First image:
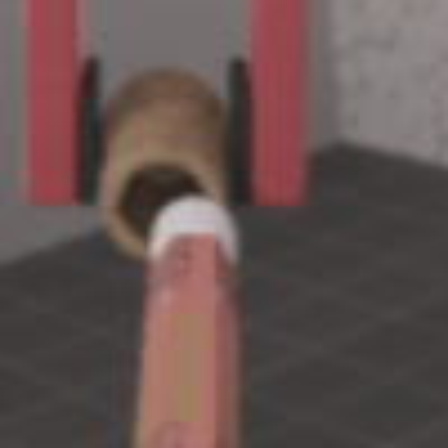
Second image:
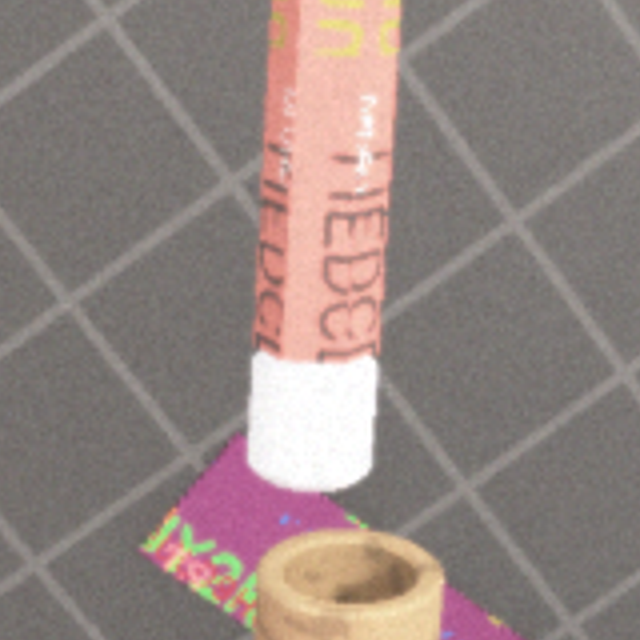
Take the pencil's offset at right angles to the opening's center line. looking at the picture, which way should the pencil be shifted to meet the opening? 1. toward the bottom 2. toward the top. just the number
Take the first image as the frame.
2

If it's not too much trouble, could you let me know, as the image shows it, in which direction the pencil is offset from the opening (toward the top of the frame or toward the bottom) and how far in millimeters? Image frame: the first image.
Toward the bottom of the frame, 1.4 mm

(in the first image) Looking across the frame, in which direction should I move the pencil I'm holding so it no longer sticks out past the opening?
To the left.

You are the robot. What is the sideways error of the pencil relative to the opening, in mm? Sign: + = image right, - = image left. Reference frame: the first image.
+3.6 mm

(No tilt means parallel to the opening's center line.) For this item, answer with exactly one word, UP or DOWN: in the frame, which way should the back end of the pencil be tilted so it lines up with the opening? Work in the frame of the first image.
UP

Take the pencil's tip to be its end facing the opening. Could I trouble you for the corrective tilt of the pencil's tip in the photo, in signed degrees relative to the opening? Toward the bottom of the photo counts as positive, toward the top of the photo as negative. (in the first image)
+6°

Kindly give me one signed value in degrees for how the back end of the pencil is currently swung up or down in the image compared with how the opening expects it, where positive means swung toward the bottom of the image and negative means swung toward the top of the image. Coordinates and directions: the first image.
+6°
